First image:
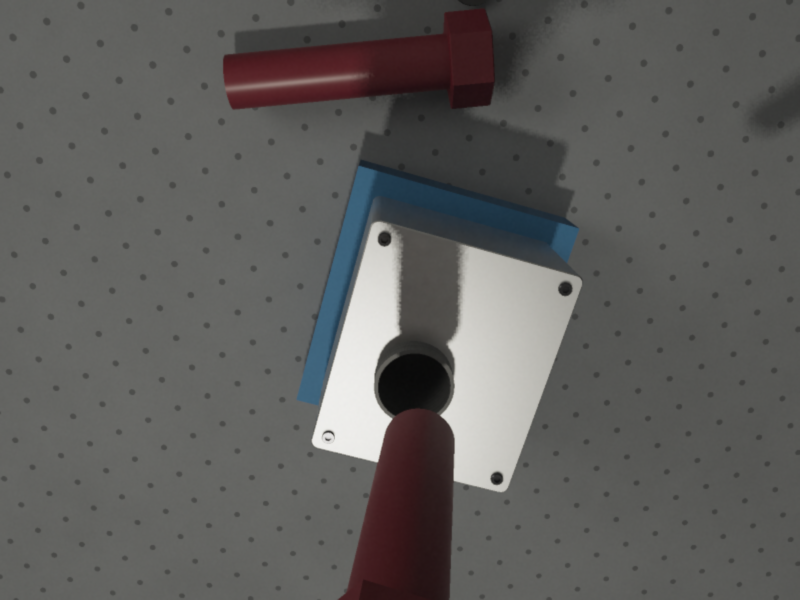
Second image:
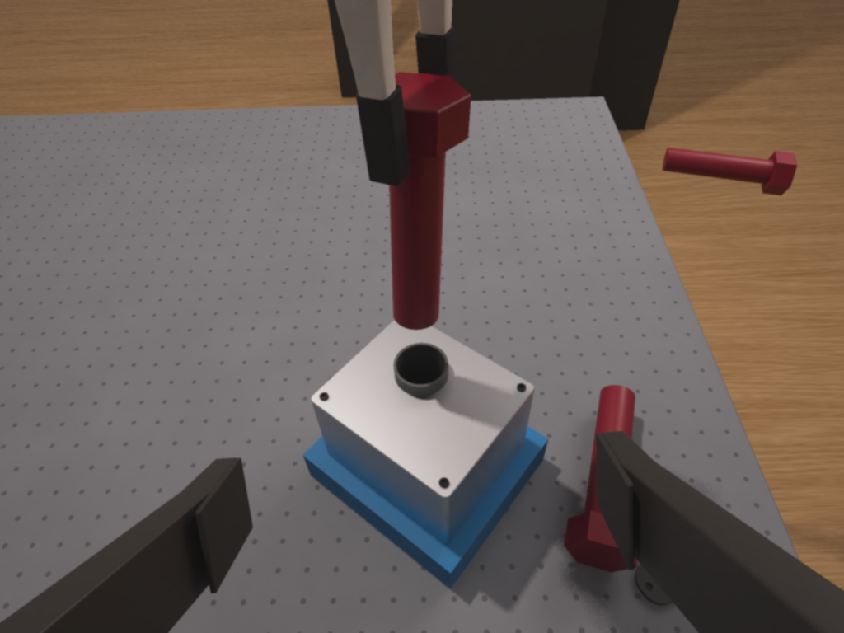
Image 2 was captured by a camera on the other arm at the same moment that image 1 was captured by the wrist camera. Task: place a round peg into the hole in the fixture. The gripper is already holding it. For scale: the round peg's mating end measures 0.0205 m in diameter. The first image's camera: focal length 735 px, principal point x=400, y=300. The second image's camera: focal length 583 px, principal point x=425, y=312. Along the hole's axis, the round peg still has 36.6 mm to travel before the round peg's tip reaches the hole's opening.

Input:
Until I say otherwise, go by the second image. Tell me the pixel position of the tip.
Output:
x=416, y=313
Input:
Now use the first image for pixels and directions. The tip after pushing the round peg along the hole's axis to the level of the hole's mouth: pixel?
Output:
x=414, y=390
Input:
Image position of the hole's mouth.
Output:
x=414, y=387
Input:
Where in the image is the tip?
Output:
x=419, y=441
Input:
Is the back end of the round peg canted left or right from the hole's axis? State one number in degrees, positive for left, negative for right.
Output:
6
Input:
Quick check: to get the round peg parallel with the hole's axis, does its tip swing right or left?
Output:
left
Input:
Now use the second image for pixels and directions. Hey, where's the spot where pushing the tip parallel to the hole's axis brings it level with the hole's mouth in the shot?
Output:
x=419, y=363
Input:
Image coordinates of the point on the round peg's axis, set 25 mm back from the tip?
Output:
x=416, y=269
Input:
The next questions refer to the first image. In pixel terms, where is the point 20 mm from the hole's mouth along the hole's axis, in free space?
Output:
x=416, y=413
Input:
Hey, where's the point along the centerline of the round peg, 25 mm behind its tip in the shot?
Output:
x=413, y=487
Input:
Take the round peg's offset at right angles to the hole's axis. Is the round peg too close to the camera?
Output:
No.
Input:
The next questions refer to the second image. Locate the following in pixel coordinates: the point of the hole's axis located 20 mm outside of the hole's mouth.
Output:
x=419, y=338
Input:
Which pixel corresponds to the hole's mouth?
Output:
x=420, y=364
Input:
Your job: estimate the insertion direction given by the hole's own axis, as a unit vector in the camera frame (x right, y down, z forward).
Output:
[0.03, 0.67, 0.74]
